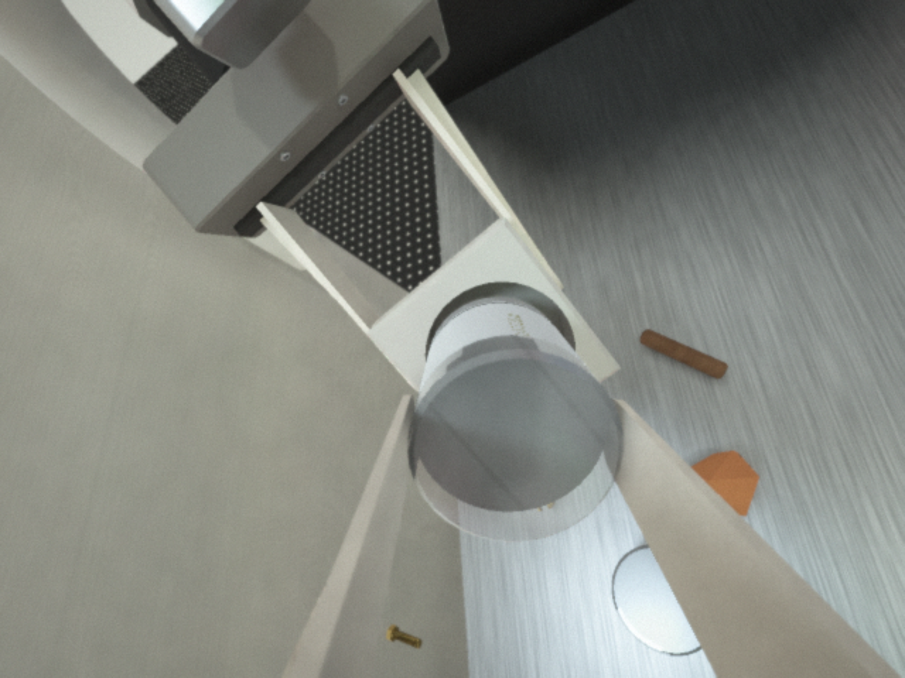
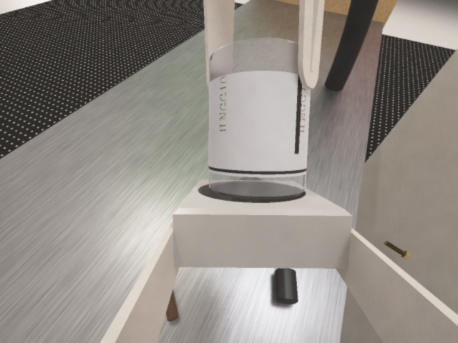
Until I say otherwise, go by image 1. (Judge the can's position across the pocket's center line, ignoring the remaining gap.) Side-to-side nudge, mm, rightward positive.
3 mm
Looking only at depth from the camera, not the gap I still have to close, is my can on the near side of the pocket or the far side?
It's on the far side.
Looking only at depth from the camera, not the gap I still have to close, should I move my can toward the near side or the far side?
Toward the near side.
